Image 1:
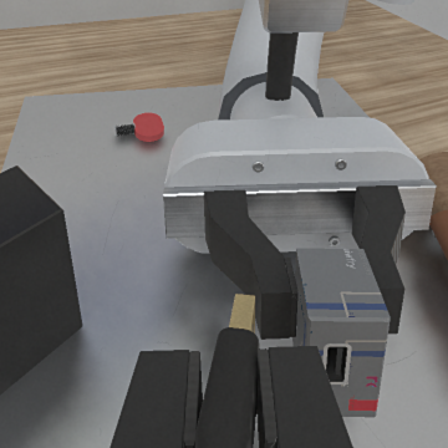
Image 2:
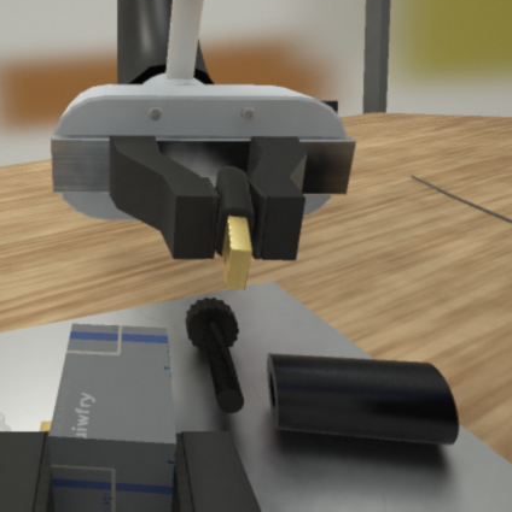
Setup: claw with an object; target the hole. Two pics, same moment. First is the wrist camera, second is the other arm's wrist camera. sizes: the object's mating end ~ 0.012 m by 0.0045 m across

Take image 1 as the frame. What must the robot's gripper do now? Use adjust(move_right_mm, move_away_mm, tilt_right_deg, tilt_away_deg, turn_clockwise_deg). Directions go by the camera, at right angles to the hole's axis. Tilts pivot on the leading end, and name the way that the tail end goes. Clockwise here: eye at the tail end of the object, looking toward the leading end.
adjust(20.2, 27.2, 6, 10, 0)
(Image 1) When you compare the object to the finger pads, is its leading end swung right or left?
right
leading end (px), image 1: x=245, y=318
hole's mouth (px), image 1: x=336, y=364
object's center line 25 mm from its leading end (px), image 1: x=228, y=425
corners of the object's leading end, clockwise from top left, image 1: x=235, y=293, x=255, y=295, x=254, y=342, x=235, y=340
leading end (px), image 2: x=238, y=270
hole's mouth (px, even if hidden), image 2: x=129, y=376
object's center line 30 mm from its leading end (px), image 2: x=229, y=194
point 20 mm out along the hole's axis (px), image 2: x=131, y=314
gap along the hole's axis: 8 mm
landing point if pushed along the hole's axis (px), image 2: x=246, y=294
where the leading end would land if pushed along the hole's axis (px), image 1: x=244, y=290
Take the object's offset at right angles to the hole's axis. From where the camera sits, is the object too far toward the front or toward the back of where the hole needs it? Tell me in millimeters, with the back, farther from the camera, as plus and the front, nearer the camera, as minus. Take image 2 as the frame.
-20 mm
